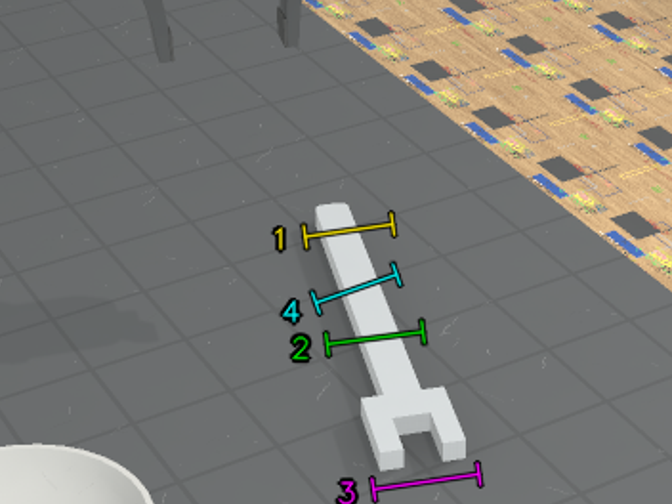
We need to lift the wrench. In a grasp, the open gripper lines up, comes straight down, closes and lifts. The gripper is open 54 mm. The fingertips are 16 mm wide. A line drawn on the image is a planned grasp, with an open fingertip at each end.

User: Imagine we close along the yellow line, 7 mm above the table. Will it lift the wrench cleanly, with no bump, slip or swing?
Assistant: No
